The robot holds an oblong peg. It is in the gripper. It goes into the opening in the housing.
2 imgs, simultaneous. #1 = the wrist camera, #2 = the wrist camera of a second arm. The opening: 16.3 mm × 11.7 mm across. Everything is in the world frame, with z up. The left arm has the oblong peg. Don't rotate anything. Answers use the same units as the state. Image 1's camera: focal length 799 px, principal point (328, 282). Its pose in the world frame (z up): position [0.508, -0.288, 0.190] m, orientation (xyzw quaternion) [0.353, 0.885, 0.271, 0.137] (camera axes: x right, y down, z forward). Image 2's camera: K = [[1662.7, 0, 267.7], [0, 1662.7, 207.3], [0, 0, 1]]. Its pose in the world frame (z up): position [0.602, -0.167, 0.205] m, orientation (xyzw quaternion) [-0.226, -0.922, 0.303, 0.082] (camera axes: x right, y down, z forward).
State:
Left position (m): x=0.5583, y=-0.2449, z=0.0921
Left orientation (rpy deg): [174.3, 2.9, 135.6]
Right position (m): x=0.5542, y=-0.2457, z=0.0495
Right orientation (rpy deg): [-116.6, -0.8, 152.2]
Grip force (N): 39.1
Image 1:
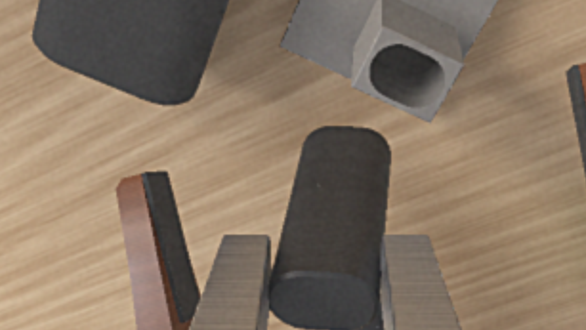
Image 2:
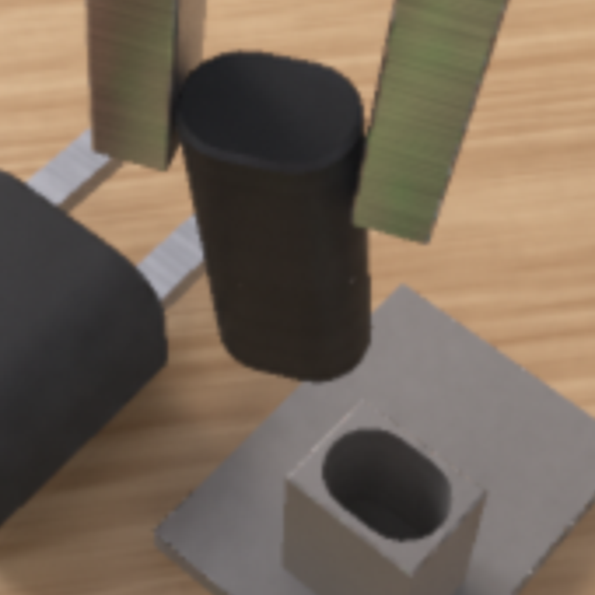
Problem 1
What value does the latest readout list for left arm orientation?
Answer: [174.3, 2.9, 135.6]

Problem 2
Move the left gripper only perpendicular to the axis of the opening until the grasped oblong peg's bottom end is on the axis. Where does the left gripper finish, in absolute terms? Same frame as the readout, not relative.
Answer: x=0.5486, y=-0.2384, z=0.0921

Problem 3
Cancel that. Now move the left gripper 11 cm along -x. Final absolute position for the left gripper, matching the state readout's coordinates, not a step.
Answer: x=0.4483, y=-0.2449, z=0.0921
